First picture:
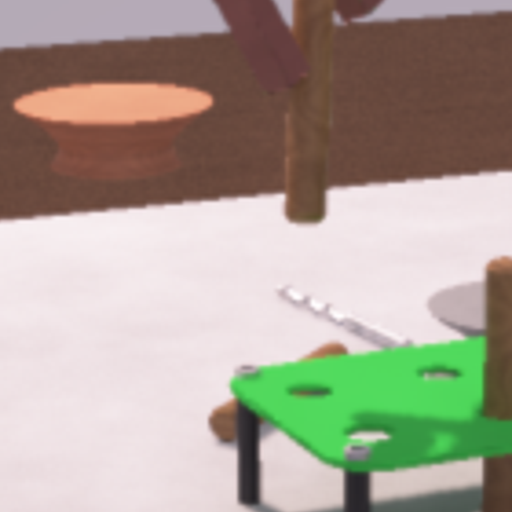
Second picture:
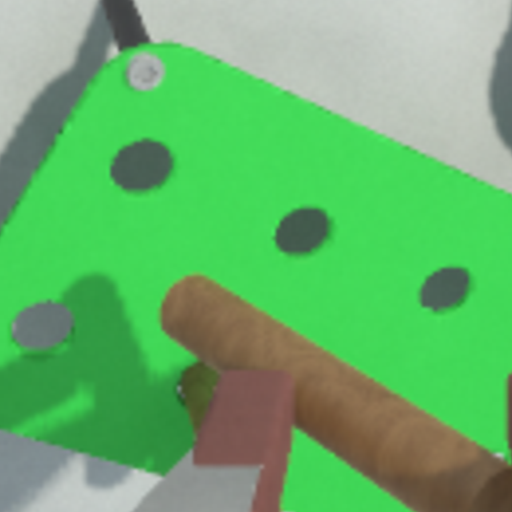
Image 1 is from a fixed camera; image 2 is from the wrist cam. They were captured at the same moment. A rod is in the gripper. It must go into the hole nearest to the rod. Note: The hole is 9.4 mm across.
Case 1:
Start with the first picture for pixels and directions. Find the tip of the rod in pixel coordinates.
(304, 222)
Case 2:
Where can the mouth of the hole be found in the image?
(310, 389)
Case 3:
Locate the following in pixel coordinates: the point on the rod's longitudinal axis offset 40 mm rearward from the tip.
(312, 27)
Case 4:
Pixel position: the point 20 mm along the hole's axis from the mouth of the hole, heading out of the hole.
(309, 296)
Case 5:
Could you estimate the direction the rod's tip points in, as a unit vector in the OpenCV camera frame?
[-0.04, 1.00, -0.07]
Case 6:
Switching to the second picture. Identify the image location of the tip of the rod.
(184, 304)
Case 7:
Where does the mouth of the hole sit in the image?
(142, 170)
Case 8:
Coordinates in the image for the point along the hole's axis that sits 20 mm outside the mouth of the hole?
(167, 242)
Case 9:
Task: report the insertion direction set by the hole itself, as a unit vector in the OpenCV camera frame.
[-0.33, -0.33, 0.89]
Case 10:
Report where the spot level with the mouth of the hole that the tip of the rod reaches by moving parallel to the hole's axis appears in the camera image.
(139, 167)
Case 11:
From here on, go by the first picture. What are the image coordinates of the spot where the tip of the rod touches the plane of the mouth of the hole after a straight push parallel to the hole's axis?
(306, 389)
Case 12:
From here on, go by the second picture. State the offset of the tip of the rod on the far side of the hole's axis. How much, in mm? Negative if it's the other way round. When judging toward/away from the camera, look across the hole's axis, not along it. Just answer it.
-1
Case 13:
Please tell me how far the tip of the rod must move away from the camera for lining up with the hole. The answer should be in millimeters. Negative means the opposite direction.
1
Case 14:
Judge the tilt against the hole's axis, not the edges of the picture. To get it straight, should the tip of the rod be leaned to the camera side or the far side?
Lean it 5.3° to the camera side.
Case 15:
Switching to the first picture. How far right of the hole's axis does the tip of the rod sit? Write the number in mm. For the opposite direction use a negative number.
-1
